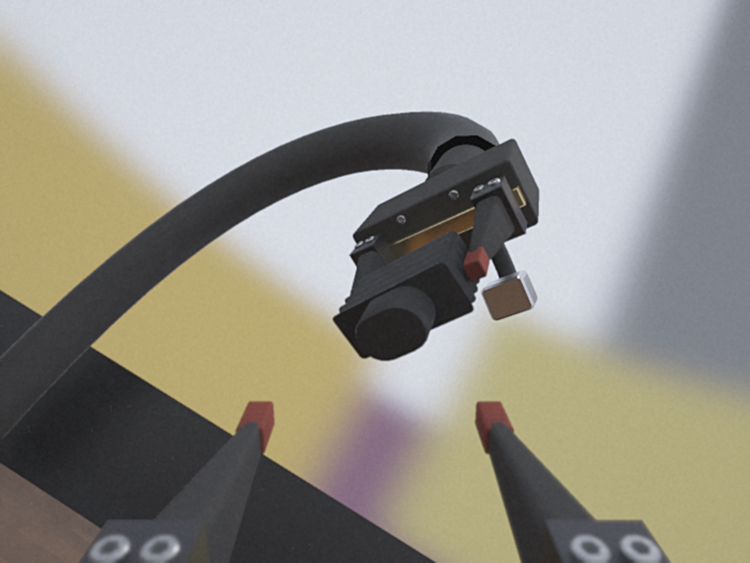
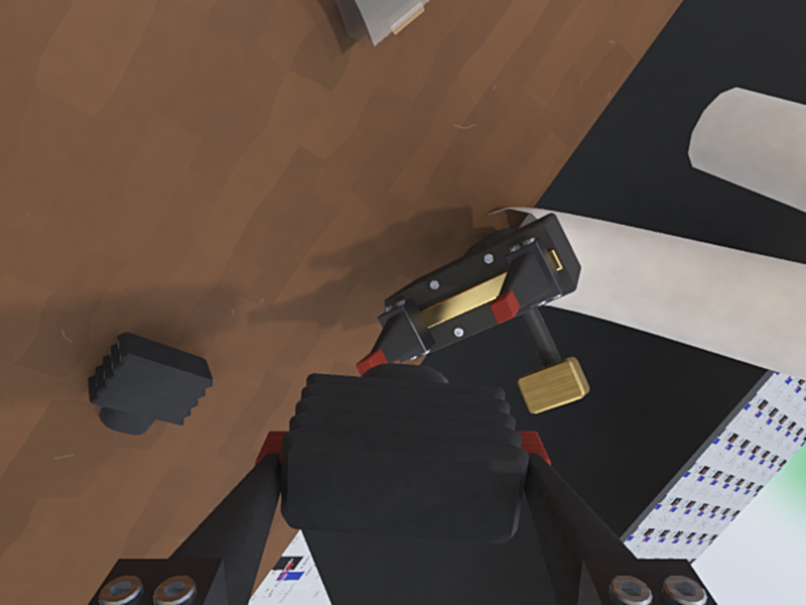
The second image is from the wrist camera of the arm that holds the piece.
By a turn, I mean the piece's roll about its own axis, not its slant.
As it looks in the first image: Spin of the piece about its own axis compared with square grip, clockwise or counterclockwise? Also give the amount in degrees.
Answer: 4.5 deg counterclockwise
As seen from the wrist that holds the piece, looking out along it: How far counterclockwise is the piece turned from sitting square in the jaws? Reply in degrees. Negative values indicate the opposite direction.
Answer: -4.5
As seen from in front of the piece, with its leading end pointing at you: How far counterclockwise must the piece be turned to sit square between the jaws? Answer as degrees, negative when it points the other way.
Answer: -4.5
